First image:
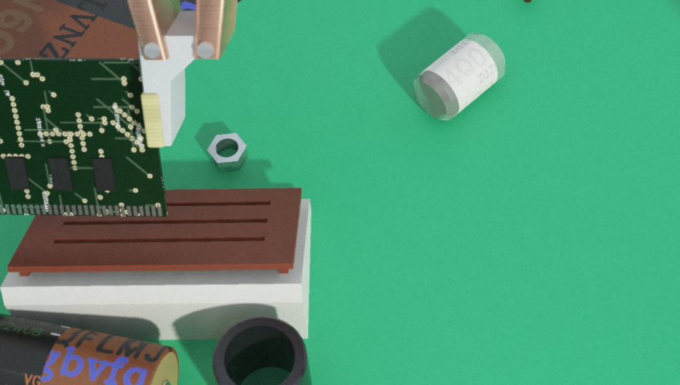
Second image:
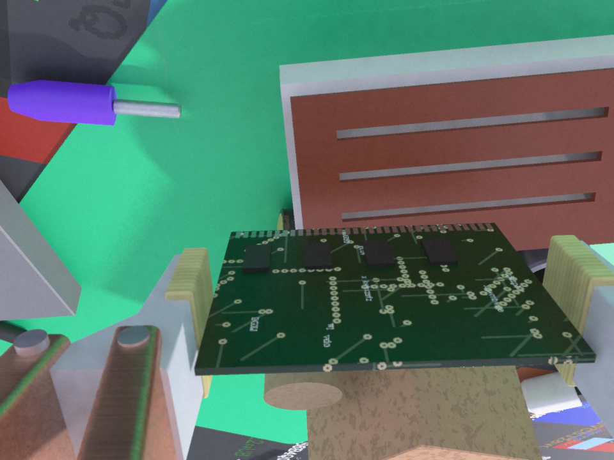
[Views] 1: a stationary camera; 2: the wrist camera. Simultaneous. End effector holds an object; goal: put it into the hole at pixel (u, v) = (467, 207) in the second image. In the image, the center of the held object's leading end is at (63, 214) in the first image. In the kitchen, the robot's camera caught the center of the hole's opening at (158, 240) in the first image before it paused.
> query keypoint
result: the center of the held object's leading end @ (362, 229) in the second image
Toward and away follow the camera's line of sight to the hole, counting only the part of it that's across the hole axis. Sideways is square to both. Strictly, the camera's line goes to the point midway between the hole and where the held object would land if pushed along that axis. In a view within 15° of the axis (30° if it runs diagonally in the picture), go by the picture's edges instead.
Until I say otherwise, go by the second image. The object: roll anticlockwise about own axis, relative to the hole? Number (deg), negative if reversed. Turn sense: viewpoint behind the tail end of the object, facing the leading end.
-3
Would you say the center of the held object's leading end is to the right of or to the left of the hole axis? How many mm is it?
27 mm left
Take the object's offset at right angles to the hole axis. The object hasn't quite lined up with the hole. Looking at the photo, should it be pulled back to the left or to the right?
It should be pulled back to the right.
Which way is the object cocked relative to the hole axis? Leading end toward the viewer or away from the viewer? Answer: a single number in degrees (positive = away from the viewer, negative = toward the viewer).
0
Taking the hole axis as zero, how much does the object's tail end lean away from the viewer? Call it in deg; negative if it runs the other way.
0
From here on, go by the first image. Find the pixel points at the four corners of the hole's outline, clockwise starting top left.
(55, 239), (264, 236), (263, 240), (53, 243)
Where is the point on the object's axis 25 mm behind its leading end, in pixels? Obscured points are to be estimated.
(51, 145)
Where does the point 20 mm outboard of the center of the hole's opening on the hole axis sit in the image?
(151, 186)
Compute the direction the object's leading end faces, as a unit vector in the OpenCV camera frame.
[0.03, 0.87, 0.49]
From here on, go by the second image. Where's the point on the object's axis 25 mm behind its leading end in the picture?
(374, 279)
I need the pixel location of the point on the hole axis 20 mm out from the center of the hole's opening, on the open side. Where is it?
(490, 240)
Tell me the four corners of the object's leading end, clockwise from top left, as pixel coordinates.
(236, 231), (489, 222), (488, 228), (236, 236)
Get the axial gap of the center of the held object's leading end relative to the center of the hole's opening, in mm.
10
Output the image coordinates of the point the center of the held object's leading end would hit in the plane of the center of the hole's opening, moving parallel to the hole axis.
(358, 214)
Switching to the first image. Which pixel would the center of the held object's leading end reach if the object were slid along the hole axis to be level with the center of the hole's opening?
(68, 240)
